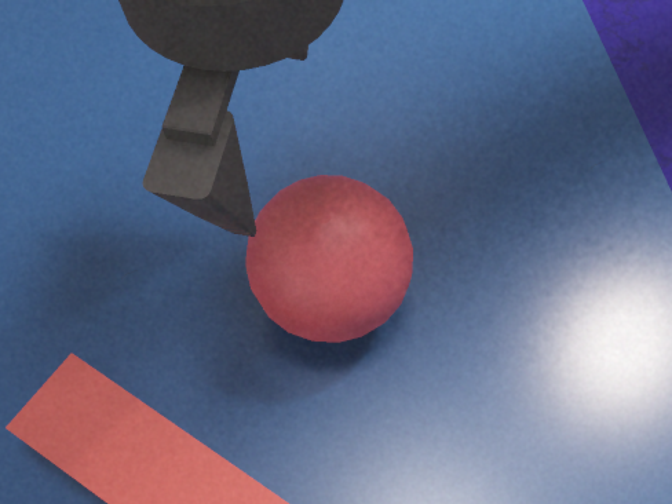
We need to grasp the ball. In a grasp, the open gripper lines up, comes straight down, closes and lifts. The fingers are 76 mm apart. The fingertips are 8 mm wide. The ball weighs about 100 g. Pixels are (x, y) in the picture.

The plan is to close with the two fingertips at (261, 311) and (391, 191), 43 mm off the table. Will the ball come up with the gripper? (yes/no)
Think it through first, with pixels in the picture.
Way in: clear.
The fingers overlap it by 27 mm from their tips.
Width at the pads: 66 mm
Once gripped, the pads press on it about 10° from head-on.
Weight: about 100 g
Center of mass: (330, 259), 2 mm horizontally from the middle of where it's gripped
The pads can hold that.
Answer: yes
